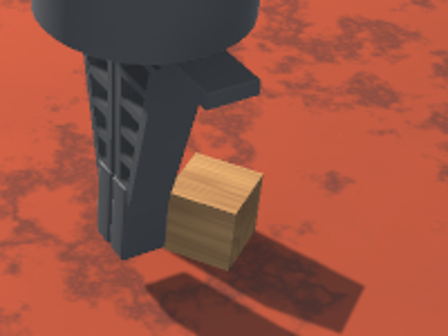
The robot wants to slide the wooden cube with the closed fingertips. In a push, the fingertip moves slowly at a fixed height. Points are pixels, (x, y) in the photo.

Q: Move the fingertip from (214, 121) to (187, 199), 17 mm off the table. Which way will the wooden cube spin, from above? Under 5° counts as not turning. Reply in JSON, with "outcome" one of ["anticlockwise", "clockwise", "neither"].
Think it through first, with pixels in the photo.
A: In the photo, it goes mostly down.
The center of mass is at (211, 211). Projected to the push's height, it's at (212, 204).
The push's line passes left of the center of mass.
Pushing down, left of the center of mass, turns it counterclockwise.
Answer: {"outcome": "anticlockwise"}
